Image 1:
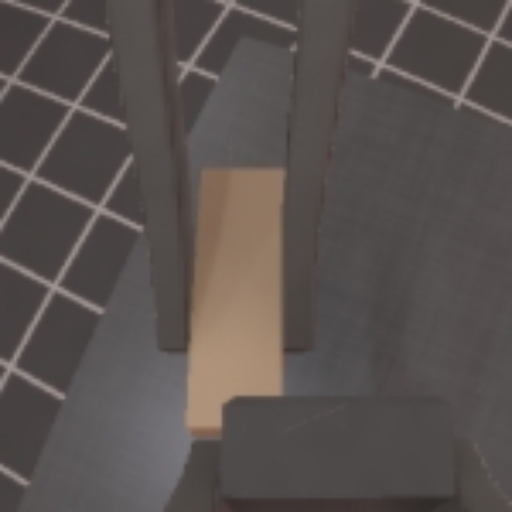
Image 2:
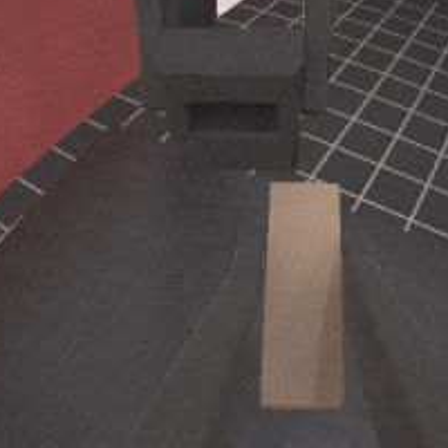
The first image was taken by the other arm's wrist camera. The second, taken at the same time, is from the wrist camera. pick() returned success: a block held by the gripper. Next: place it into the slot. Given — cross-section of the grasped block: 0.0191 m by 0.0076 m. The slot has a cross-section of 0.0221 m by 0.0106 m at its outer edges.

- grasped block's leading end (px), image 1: (234, 433)
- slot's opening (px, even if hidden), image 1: (330, 416)
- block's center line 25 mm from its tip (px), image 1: (238, 320)
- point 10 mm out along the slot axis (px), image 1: (330, 360)
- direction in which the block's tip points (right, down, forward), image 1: [0.00, 0.95, -0.31]
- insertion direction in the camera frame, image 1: [0.00, 0.97, -0.26]
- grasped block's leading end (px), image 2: (304, 189)
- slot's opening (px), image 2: (232, 120)
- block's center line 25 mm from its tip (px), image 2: (303, 269)
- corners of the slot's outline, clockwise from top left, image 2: (187, 105), (276, 106), (276, 135), (192, 134)
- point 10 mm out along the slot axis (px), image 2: (229, 150)
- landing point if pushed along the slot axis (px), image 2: (304, 184)
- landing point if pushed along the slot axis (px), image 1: (234, 442)
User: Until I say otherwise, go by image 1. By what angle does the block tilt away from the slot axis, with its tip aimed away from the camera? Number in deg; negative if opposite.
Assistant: -3
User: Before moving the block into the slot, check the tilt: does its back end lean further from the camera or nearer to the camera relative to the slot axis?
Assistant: further
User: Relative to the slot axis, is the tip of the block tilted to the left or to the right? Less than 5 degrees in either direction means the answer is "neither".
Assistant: neither
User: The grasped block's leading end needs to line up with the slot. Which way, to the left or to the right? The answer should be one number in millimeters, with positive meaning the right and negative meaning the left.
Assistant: 18.0
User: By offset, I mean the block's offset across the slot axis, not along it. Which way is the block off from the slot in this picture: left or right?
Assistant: left
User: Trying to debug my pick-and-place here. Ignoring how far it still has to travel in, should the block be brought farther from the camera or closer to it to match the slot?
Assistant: Closer
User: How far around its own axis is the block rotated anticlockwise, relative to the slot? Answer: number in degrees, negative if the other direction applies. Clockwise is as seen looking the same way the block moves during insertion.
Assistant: 0
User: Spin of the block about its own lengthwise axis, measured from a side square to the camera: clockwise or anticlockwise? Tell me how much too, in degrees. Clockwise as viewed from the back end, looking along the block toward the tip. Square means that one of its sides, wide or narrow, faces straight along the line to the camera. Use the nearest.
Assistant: 5 degrees clockwise
